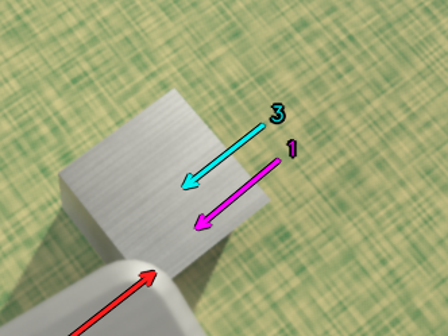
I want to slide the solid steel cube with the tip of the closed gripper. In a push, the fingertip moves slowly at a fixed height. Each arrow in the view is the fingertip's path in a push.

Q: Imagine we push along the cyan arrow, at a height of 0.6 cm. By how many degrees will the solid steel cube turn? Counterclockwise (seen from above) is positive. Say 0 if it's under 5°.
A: 0

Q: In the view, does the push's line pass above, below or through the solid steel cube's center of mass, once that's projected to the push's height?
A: Through it

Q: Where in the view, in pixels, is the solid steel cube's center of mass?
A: (154, 203)

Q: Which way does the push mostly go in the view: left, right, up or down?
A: left

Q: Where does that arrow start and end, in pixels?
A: From (262, 125) to (184, 186)
